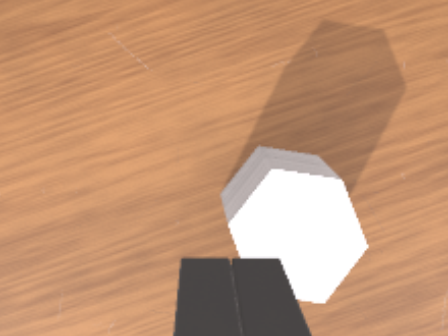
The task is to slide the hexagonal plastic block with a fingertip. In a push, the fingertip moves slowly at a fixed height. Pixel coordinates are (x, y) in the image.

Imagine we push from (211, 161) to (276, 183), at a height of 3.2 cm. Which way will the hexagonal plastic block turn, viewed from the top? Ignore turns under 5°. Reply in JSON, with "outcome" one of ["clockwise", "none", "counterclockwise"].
{"outcome": "clockwise"}
